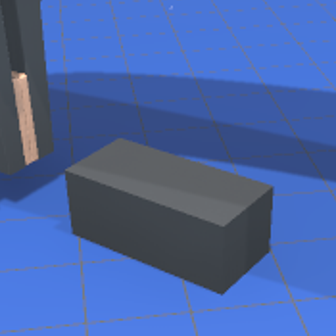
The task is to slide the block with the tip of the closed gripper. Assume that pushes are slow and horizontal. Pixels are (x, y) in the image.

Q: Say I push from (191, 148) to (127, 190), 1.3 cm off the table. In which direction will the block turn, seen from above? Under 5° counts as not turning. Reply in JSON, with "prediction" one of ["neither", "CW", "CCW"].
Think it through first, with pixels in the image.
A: In the image, it goes mostly left.
The center of mass is at (167, 211). Projected to the push's height, it's at (167, 200).
The push's line passes above the center of mass.
Pushing left, above the center of mass, turns it counterclockwise.
Answer: {"prediction": "CCW"}
